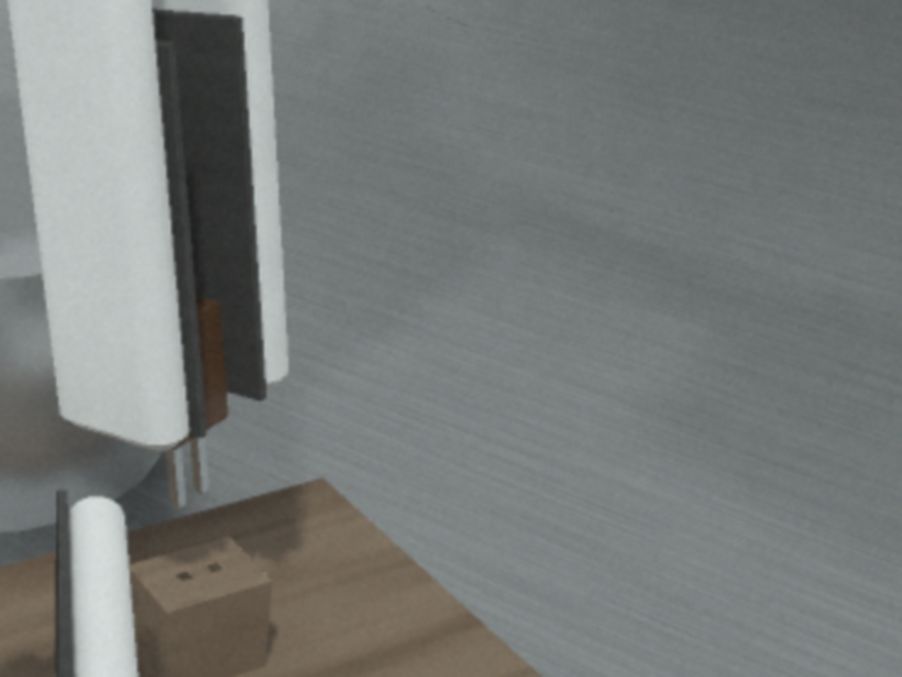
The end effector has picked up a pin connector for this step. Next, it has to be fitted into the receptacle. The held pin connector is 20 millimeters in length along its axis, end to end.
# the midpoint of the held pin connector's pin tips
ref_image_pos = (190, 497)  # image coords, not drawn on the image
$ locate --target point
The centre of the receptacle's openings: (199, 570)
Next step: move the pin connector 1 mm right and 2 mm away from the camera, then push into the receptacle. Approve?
Not yet. Tilt the pin connector's top 7° right and 5° towards the camera, pivoting on its lower end. Turn it 21° clockwise, as seen from its top. Then make that move, and push it straight in.

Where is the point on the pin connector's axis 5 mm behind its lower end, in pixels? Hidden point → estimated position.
(186, 451)

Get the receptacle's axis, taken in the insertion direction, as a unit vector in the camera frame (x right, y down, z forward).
[0.01, 0.84, 0.54]

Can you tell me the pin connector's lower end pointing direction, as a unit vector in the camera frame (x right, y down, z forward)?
[0.12, 0.89, 0.45]

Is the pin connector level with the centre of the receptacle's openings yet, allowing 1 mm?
No

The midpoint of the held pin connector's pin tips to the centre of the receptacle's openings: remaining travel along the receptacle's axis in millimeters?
10 mm

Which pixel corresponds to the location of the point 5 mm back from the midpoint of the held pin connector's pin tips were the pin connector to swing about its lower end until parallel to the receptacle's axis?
(192, 454)

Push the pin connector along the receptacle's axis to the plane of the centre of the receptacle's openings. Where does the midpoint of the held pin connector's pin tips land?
(186, 582)
